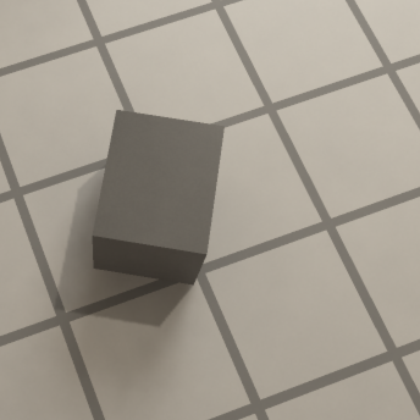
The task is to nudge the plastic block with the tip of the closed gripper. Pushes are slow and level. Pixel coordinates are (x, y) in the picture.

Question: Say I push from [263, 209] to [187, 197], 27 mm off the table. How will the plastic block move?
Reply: It slides along with almost no turn.
